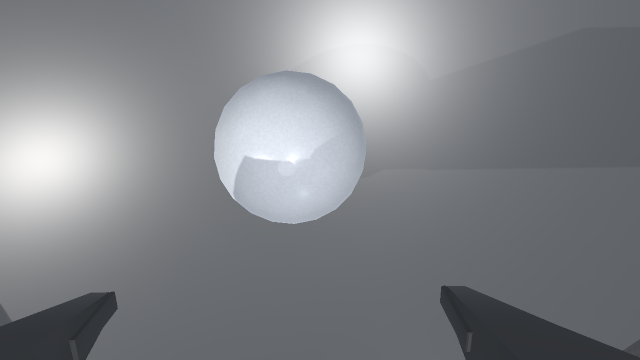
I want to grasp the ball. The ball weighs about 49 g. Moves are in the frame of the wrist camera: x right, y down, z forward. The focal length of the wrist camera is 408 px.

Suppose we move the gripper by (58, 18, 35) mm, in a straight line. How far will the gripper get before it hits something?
All the way
